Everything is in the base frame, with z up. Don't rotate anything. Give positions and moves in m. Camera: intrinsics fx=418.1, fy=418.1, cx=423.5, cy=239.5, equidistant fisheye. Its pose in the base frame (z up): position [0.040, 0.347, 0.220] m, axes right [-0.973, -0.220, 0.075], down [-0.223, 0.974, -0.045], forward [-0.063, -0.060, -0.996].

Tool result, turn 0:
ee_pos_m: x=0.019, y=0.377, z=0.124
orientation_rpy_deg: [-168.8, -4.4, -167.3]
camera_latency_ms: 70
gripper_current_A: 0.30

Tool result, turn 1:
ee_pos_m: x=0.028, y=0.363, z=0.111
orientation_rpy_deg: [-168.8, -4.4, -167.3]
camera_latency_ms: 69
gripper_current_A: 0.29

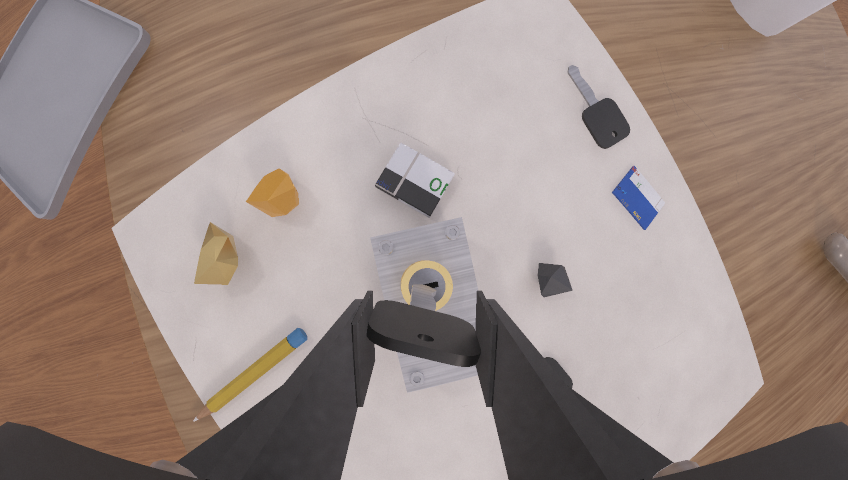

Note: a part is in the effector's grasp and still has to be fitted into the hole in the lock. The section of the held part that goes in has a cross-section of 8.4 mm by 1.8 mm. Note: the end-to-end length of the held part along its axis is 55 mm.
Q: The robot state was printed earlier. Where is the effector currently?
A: x=0.028, y=0.363, z=0.111

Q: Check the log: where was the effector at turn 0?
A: x=0.019, y=0.377, z=0.124

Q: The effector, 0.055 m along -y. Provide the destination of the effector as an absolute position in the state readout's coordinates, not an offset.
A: x=0.028, y=0.308, z=0.111

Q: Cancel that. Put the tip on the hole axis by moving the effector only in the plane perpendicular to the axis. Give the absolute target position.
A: x=0.026, y=0.363, z=0.111
